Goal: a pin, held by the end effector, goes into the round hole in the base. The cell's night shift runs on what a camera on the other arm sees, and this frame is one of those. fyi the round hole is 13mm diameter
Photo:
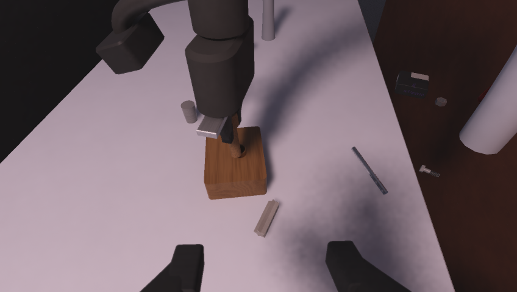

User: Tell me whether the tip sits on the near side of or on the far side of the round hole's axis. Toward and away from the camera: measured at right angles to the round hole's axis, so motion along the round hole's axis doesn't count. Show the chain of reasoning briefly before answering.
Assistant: Tip at [236, 154], round hole at [239, 149]
Gap along the axis ≈ 2.4 mm
Pushed straight in, it lands at [236, 155]
Its miss has a component of 6.2 px to the near side
Scale that way ≈ 0.67 px/mm
Offset = 6.2 / 0.67 = 9.3 mm
Answer: near side
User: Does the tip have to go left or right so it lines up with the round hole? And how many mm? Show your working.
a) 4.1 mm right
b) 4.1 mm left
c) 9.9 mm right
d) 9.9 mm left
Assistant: Tip at [236, 154], round hole at [239, 149]
Gap along the axis ≈ 2.4 mm
Pushed straight in, it lands at [236, 155]
Its miss has a component of 3.7 px left
Scale that way ≈ 0.9 px/mm
Offset = 3.7 / 0.9 = 4.1 mm
Answer: a
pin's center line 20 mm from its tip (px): [233, 140]
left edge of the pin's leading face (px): [231, 155]
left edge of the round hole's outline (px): [233, 149]
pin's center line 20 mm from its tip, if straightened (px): [234, 141]
